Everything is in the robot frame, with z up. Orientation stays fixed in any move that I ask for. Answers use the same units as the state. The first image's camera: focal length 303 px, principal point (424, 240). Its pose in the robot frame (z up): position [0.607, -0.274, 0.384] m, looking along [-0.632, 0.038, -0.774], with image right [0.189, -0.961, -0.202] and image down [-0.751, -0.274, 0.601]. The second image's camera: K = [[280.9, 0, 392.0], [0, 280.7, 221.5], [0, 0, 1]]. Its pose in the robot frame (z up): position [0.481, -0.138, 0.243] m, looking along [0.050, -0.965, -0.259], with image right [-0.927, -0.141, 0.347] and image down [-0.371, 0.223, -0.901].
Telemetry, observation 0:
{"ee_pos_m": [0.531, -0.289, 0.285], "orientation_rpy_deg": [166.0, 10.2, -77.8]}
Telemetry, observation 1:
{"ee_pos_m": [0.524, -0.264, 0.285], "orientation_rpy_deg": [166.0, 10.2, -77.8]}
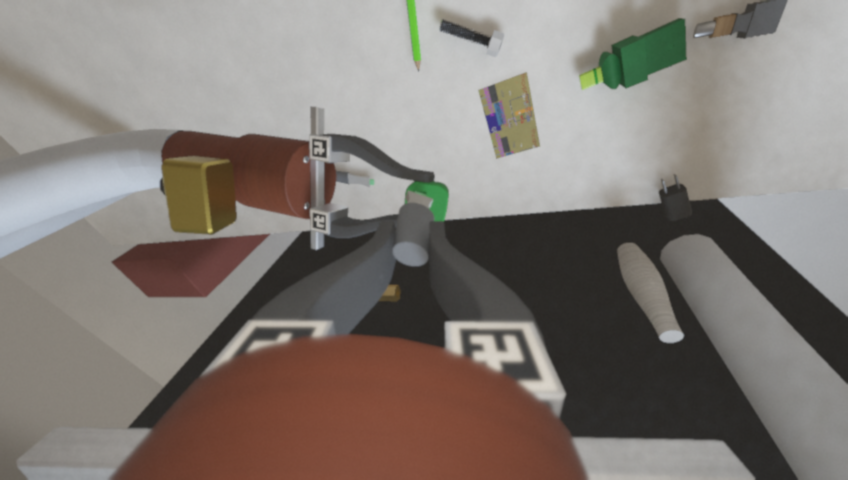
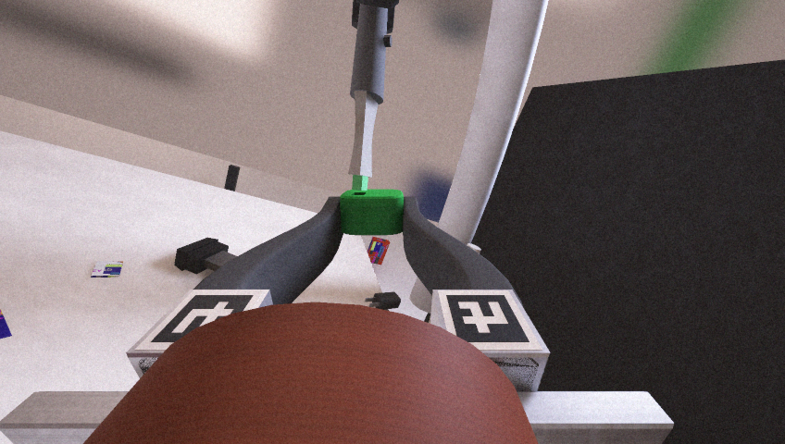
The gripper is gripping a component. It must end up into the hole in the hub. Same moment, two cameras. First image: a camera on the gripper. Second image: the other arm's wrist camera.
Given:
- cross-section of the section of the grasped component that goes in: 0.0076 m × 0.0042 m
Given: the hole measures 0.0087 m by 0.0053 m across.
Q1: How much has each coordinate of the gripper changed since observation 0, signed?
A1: [-0.007, 0.025, 0.000]
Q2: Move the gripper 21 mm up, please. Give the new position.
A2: [0.524, -0.264, 0.306]
